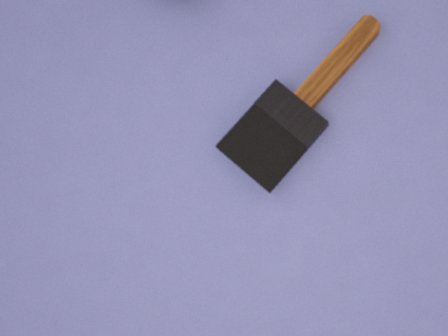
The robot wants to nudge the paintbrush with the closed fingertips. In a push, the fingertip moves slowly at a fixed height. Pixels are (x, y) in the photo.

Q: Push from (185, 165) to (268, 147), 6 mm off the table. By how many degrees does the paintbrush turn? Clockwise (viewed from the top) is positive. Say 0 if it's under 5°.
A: -10
